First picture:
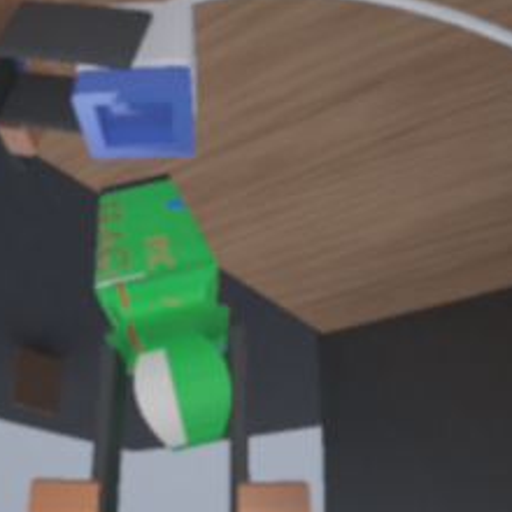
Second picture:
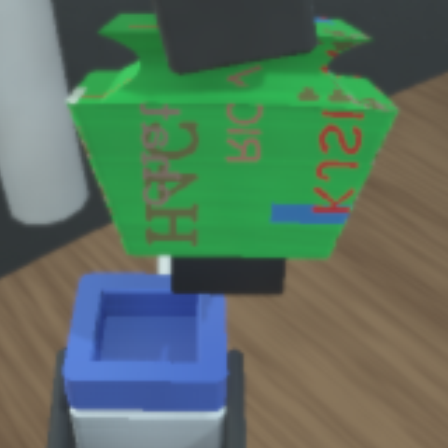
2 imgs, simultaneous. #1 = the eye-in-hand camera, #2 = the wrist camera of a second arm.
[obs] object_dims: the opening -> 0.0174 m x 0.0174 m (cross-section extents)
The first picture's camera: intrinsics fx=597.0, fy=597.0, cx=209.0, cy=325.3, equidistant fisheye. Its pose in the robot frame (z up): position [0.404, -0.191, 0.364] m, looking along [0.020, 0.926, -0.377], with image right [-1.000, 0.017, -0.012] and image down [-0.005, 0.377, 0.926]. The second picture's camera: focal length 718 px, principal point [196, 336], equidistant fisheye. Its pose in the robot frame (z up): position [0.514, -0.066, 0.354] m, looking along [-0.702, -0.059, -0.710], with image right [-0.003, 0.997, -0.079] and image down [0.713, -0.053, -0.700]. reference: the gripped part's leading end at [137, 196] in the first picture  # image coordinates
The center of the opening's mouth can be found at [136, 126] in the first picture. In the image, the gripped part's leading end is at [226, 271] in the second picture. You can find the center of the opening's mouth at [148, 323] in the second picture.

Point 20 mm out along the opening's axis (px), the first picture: [132, 197]
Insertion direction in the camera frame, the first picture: [0.00, -0.95, 0.30]
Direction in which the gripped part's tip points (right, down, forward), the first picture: [-0.24, -0.93, 0.29]
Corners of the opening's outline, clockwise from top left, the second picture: [103, 290], [198, 290], [198, 359], [93, 359]
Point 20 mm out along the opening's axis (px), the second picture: [143, 230]
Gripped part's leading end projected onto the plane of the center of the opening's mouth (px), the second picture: [223, 326]
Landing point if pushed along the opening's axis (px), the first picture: [140, 156]

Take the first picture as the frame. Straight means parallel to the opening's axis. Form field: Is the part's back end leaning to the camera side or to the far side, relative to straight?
The back end leans 2° to the camera side.

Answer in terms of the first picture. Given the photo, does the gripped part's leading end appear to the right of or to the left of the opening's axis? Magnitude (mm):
Right, 1.4 mm

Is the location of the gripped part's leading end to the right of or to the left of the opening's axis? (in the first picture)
Right

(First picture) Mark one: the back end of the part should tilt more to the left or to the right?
left

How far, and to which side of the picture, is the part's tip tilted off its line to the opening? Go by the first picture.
14° to the left

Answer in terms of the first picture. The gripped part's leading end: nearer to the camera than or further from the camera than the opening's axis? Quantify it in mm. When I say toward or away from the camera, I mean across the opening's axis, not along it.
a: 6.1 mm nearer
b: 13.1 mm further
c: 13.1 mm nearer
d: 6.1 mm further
b

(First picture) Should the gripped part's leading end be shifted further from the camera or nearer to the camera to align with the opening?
Nearer
